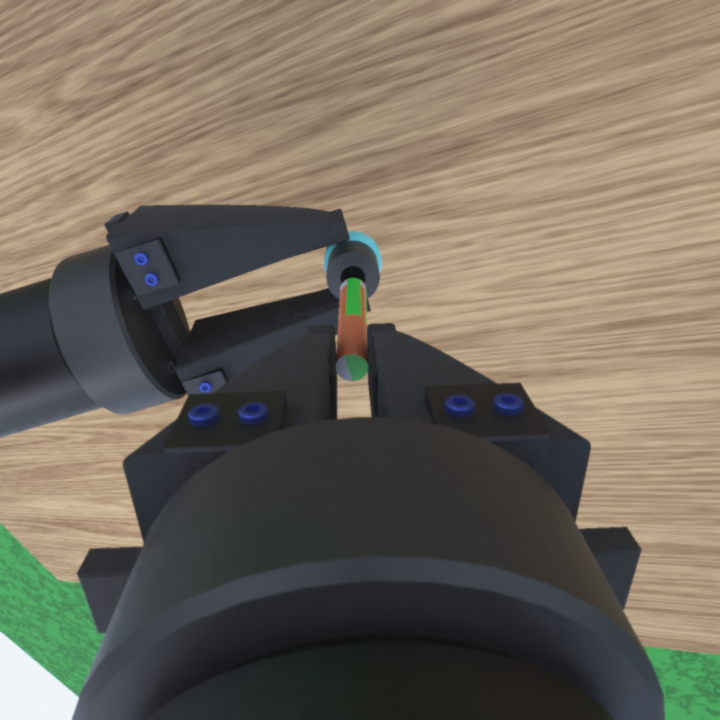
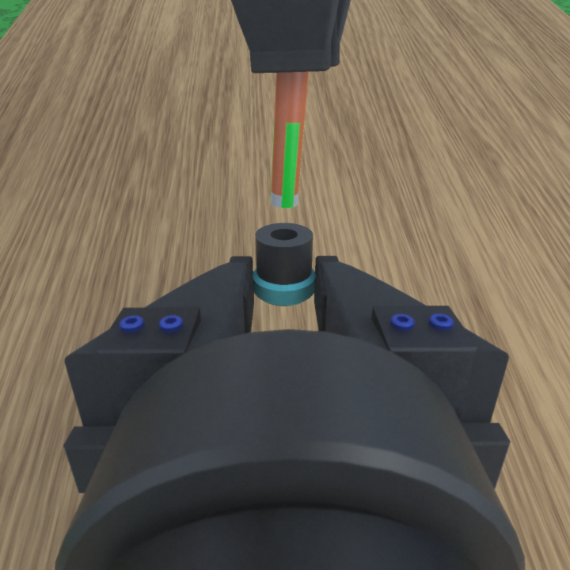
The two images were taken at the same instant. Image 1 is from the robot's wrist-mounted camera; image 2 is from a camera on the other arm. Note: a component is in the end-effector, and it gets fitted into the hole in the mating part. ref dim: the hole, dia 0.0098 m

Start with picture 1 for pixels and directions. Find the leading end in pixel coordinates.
(353, 289)
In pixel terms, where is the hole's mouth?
(353, 278)
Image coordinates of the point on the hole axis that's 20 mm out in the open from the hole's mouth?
(353, 298)
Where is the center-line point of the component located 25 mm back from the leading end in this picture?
(352, 323)
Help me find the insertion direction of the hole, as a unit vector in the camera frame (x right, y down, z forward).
[-0.02, -0.49, 0.87]
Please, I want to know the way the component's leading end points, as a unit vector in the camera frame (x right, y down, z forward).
[0.00, -0.55, 0.83]
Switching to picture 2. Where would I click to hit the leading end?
(284, 202)
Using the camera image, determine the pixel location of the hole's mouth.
(284, 234)
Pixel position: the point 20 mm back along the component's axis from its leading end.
(287, 143)
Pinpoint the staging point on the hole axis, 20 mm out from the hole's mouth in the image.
(284, 179)
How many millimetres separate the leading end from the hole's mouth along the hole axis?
11.8 mm
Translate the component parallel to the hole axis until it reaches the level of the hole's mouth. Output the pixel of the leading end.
(284, 234)
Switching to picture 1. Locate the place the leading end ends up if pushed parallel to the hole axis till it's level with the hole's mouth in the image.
(352, 278)
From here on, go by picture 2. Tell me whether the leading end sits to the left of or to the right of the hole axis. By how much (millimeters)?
0.0 mm
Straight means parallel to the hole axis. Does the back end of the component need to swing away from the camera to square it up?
Yes
